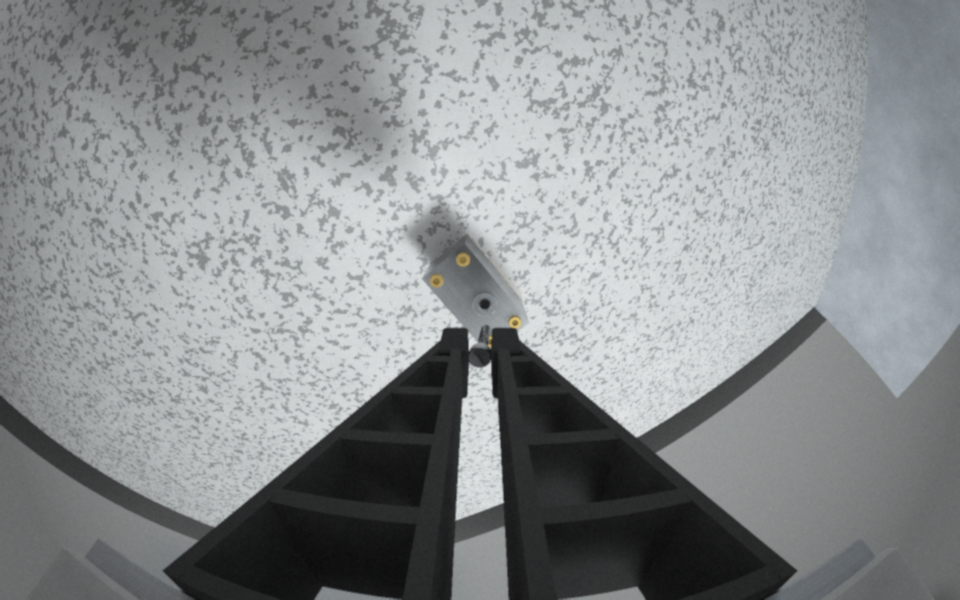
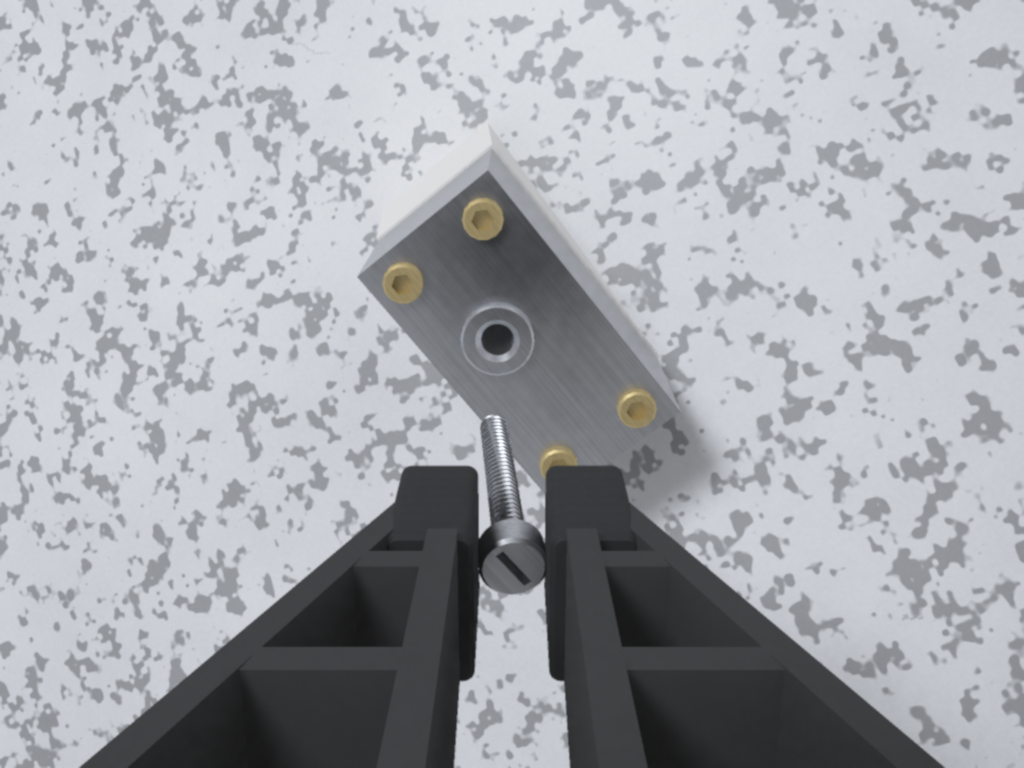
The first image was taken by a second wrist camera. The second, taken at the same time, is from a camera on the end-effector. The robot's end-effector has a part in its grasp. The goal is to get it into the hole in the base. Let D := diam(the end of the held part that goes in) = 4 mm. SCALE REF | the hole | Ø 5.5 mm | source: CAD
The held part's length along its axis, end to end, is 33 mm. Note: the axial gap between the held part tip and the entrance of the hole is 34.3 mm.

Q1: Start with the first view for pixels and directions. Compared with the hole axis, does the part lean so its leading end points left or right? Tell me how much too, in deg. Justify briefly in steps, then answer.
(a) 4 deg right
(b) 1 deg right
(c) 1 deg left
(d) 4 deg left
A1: Leading end at (485, 329)
30 mm back along its center line: (480, 354)
If it were straight, that would be at (487, 365)
The difference has a component of 6.8 px left
At about 3.03 px/mm, that's 6.8 / 3.03 = 2.2 mm
Its back end leans asin(2.2 / 30) = 4° that way, so its leading end points right
So: a
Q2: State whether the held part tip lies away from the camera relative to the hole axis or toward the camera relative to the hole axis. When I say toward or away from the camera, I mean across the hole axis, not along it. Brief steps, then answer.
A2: The first view: leading end at (485, 329), hole at (484, 305)
The second view: leading end at (494, 426), hole at (497, 341)
Let g be the gap along the axis, d the offset away from the first view's camera, and s the offset to the right in the first view
s ≈ 0.1 mm
In the first view it looks 9.8 mm out along the axis: 0.34 g + 0.94 d = 9.8
In the second view it looks 11.6 mm out along the axis: 0.29 g - 0.95 d + 0.09 s = 11.6
Solving: g = 33.9 mm, d = -1.8 mm
So: Toward
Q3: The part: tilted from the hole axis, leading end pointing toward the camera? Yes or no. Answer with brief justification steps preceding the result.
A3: If it were straight, the part would be seen about 24° from end-on
It's seen about 17° from end-on
Its back end leans 24 - 17 = 7° toward the camera, so its leading end points away from the camera
So: No
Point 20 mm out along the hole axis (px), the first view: (485, 320)
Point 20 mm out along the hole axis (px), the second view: (495, 379)
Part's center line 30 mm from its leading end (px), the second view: (511, 554)
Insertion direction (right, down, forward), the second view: [0.00, -0.32, 0.95]
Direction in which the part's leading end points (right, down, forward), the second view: [-0.08, -0.44, 0.90]
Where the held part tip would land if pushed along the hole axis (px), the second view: (497, 352)
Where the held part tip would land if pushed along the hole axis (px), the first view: (484, 301)
